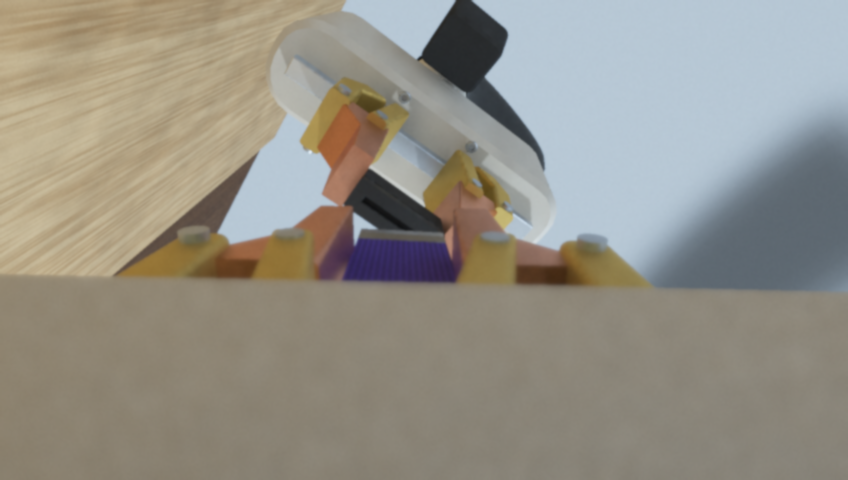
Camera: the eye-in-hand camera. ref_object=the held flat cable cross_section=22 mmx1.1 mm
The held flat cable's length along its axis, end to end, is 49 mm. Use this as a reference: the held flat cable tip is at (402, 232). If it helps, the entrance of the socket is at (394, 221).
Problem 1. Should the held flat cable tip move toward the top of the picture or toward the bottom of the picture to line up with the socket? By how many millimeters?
Down, 0.5 mm

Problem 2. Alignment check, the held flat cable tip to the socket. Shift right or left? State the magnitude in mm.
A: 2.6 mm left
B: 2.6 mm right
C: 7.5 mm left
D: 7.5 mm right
A

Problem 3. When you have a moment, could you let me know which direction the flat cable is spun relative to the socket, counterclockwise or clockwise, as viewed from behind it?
Counterclockwise

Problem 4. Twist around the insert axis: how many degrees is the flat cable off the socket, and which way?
32.3°, counterclockwise

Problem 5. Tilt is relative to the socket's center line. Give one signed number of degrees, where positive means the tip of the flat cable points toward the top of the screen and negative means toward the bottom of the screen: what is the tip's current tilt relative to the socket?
-1.7

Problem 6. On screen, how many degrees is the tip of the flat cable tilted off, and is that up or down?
1.7°, down

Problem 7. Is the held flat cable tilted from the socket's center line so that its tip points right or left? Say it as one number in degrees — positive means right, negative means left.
-1.5

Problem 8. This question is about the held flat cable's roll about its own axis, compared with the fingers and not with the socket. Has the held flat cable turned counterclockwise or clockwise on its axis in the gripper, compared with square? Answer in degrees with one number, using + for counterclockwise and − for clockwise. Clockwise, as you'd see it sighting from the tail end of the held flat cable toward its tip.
-2.9

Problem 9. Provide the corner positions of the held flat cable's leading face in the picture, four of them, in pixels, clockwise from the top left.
(361, 228), (442, 232), (442, 236), (361, 232)

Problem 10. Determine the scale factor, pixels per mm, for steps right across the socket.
3.3

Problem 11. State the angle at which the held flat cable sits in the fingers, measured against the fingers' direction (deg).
5.5 deg

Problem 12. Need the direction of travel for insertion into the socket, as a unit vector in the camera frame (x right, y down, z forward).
[-0.02, -0.29, 0.96]

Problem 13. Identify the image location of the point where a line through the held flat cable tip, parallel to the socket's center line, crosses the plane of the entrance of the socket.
(403, 219)
